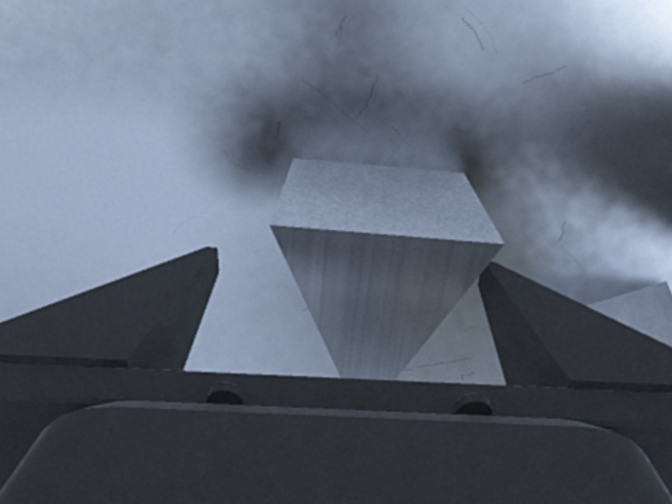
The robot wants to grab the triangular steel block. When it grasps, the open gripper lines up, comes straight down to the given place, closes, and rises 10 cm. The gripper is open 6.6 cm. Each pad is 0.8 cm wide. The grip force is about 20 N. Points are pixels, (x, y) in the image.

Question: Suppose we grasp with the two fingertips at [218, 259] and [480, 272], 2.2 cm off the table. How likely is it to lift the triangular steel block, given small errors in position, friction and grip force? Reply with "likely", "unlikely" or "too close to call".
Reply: too close to call
